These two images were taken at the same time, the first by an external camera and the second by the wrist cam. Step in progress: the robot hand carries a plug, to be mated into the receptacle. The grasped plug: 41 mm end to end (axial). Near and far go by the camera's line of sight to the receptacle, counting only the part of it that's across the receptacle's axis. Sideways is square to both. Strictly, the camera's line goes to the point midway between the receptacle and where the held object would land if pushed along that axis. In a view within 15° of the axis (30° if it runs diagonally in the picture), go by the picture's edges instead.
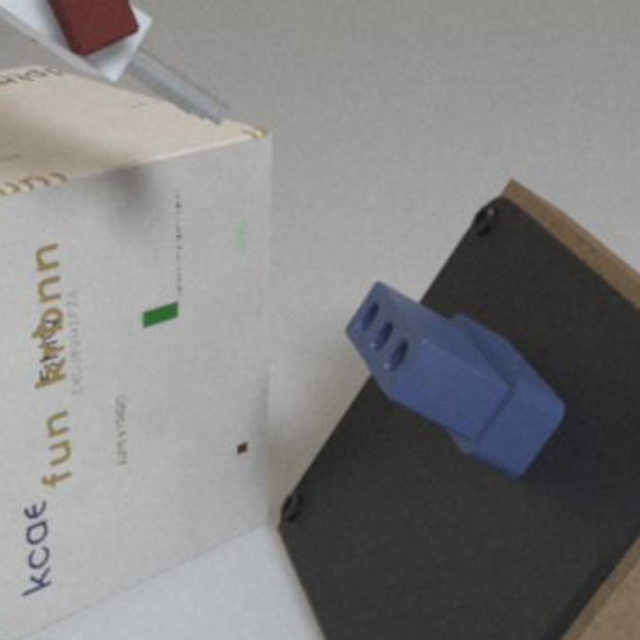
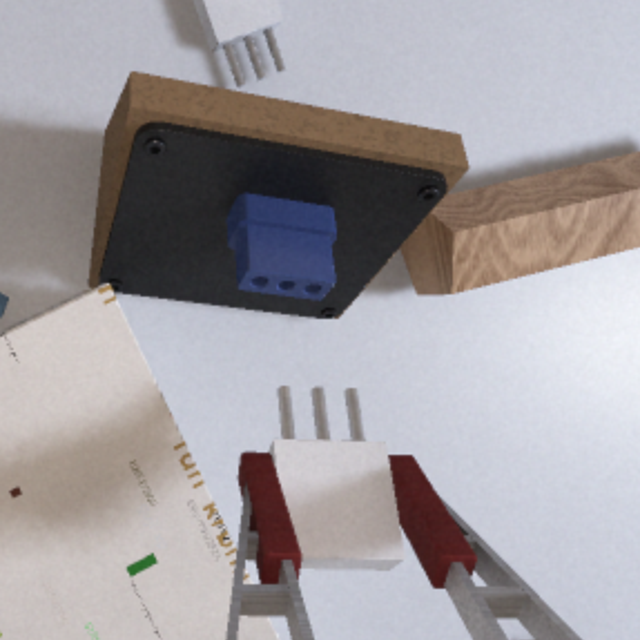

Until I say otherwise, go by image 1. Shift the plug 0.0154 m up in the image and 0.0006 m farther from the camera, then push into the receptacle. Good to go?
Not yet. That move goes the wrong way. Tilt the plug's back end 3° down in the image, pivoting on its tip. Roll it 10° clockwise, as seen from its back end. Shift the plug 0.0154 m down in the image and 0.0006 m farther from the camera. Then push it straight in.
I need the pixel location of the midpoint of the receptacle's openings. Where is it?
(381, 335)
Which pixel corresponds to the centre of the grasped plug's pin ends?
(208, 109)
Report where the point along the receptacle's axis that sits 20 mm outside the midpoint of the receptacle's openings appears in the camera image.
(272, 274)
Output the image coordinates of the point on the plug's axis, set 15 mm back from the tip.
(115, 47)
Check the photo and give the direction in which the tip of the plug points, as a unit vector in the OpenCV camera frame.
[0.78, 0.44, 0.45]
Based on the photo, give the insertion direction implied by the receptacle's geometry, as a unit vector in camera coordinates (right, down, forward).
[0.80, 0.39, 0.45]
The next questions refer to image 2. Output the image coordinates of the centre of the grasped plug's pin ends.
(317, 389)
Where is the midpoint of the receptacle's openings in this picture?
(286, 286)
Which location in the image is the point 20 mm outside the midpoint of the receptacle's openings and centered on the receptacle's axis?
(292, 348)
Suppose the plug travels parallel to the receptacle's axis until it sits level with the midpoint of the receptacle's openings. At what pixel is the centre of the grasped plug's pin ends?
(302, 252)
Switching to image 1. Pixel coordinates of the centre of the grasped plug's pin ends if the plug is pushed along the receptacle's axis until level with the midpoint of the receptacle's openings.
(434, 246)
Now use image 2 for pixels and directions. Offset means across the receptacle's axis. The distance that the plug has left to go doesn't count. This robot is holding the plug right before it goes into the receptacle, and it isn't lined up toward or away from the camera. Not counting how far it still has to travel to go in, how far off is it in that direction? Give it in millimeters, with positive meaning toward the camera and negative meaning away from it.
+14.6 mm
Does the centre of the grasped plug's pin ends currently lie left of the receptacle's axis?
no
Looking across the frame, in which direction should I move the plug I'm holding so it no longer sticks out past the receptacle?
To the left.
